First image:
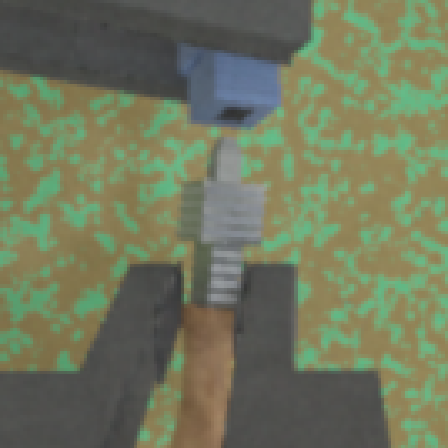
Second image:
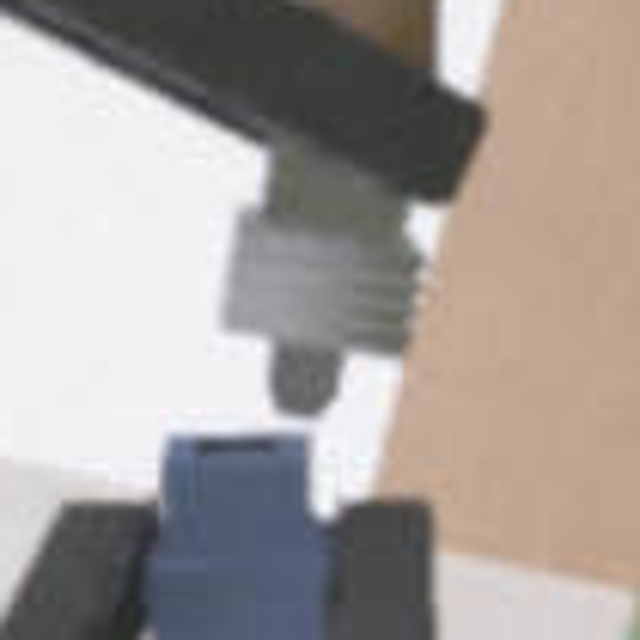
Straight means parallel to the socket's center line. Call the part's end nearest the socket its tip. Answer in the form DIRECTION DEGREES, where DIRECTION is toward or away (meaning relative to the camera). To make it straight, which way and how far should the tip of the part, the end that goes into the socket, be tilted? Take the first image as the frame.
away 10.4

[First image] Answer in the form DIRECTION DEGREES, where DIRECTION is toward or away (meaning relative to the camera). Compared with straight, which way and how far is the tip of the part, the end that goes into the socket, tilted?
toward 10.4

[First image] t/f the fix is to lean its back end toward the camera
true

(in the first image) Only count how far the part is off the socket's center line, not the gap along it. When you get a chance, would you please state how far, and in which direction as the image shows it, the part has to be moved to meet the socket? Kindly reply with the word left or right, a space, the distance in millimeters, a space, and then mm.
right 1.2 mm

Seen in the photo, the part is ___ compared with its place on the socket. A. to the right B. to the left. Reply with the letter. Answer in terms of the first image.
B

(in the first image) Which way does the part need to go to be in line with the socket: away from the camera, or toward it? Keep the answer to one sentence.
It needs to go toward the camera.

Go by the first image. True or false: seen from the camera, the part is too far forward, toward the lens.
False

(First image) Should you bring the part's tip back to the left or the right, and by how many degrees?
The left, 5.6°

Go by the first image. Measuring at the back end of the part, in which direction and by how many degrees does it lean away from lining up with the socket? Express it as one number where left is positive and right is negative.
+5.6°

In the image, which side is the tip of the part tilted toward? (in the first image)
Right
